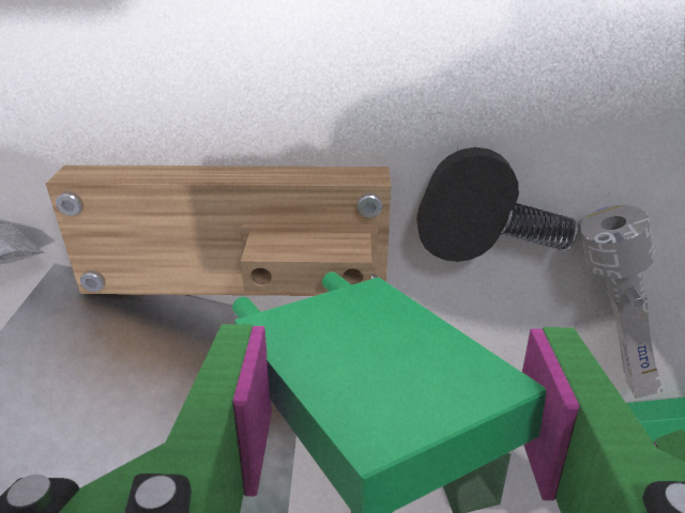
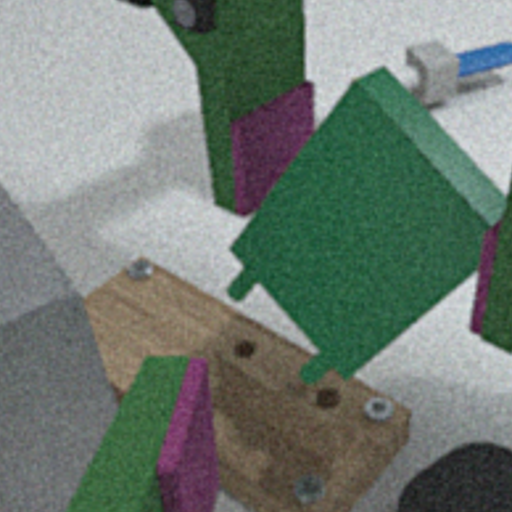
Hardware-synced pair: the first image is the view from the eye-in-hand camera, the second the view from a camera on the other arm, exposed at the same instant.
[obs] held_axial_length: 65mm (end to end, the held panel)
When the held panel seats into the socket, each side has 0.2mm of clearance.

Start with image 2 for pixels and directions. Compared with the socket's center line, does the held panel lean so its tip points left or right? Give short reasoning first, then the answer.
Tip at (271, 334)
50 mm back along its center line: (394, 204)
If it were straight, that would be at (248, 139)
The difference has a component of 136.0 px right
At about 5.76 px/mm, that's 136.0 / 5.76 = 23.6 mm
Its back end leans asin(23.6 / 50) = 28° that way, so its tip points left
So: Left

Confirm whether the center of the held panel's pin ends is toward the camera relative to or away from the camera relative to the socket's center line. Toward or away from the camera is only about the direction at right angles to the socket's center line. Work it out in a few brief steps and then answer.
Image 2: tip at (271, 334), socket at (284, 372)
Image 1: tip at (286, 291), socket at (306, 277)
Let g be the gap along the axis, d the offset away from image 2's camera, and s the offset to the right in image 2
s ≈ -1.9 mm
In image 2 it looks 8.3 mm out along the axis: 0.65 g + 0.76 d + 0.01 s = 8.3
In image 1 it looks 4.1 mm out along the axis: 0.58 g - 0.49 d - 0.65 s = 4.1
Solving: g = 8.2 mm, d = 3.9 mm
So: Away

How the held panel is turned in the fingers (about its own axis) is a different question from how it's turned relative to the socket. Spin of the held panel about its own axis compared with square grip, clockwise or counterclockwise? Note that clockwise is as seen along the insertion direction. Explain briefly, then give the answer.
Across its tip, its midline runs from (228, 286) to (314, 384)
Square in the fingers, that would run from (230, 284) to (312, 385)
So it's rolled about 3° counterclockwise
So: Counterclockwise

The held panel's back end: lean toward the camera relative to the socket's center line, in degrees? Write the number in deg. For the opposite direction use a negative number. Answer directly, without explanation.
+16

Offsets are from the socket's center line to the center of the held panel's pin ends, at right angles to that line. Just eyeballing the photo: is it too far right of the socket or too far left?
It's too far left.

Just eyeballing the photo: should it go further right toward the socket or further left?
It should go further right.
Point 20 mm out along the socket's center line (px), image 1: (300, 328)
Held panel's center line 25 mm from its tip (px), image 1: (336, 337)
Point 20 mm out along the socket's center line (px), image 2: (277, 308)
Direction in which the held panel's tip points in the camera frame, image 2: [-0.49, 0.51, 0.71]
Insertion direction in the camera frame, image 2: [0.02, 0.74, 0.67]
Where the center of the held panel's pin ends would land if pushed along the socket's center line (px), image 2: (273, 359)
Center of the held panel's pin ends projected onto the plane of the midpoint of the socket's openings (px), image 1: (290, 272)

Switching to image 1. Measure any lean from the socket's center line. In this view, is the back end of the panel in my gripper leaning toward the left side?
No

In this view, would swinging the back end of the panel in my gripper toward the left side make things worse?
No

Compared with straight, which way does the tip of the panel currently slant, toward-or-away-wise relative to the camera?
Away from the camera

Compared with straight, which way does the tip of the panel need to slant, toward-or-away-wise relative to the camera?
Toward the camera
